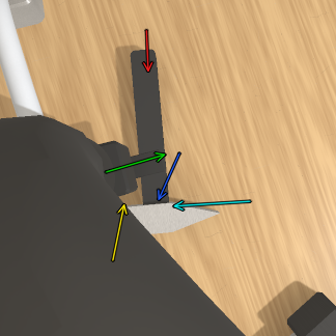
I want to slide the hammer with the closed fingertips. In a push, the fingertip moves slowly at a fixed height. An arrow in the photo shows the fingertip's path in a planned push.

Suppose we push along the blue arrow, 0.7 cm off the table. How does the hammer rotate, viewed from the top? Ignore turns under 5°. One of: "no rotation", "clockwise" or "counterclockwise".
counterclockwise
